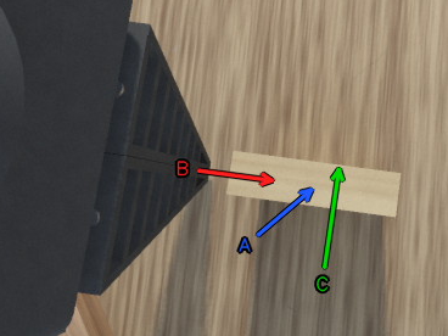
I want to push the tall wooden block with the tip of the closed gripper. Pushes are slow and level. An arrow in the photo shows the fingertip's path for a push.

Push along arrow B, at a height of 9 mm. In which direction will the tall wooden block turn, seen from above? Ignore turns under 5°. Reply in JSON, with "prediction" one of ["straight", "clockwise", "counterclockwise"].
{"prediction": "straight"}
